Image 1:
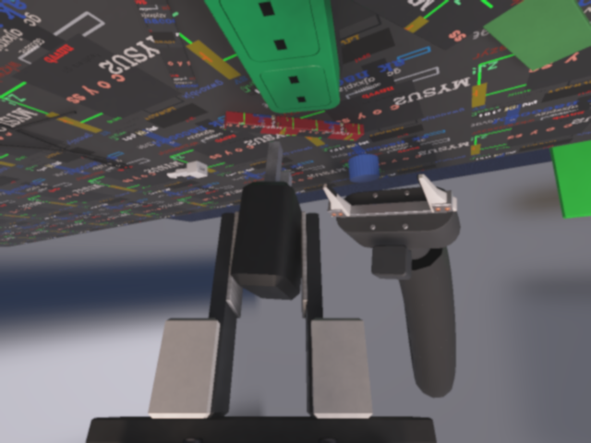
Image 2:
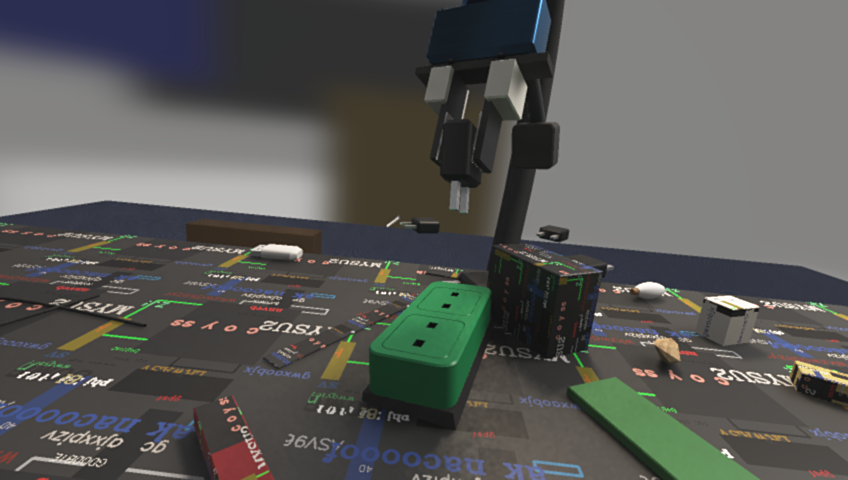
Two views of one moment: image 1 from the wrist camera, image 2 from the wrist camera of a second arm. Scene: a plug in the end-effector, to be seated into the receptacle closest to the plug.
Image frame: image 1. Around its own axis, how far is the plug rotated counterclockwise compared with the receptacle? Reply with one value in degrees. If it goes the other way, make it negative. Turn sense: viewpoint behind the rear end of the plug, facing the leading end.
-3

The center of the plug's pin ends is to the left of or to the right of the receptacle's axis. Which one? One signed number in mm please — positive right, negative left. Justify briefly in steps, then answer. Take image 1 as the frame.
Leading end at (281, 160), receptacle at (274, 28)
Gap along the axis ≈ 59.5 mm
Pushed straight in, it lands at (284, 28)
Its miss has a component of 9.9 px right
Scale that way ≈ 2.31 px/mm
Offset = 9.9 / 2.31 = 4.3 mm
So: 4.3

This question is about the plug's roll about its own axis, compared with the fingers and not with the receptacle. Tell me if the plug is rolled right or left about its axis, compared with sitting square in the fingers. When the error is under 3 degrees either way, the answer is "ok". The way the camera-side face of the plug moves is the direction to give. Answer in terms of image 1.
Left

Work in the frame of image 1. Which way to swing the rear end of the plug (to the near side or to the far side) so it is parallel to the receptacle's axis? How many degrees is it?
12 degrees to the far side

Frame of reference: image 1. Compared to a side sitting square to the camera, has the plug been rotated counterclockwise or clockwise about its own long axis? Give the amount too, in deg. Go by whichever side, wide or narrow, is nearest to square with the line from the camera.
14 degrees counterclockwise

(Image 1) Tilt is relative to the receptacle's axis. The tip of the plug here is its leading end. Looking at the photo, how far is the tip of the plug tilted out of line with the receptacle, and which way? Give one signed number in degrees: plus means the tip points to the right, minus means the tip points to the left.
4°

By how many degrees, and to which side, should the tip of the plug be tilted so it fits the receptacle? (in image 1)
4° to the left
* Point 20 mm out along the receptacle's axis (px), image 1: (273, 71)
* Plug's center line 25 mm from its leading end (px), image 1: (275, 217)
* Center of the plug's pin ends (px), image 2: (459, 212)
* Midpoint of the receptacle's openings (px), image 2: (450, 299)
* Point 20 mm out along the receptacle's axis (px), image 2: (451, 271)
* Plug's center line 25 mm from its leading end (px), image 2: (461, 172)
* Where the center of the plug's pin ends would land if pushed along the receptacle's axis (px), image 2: (456, 301)

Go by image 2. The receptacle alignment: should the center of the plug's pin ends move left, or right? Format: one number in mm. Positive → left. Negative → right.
3.8

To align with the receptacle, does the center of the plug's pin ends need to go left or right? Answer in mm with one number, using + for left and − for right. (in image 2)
3.8
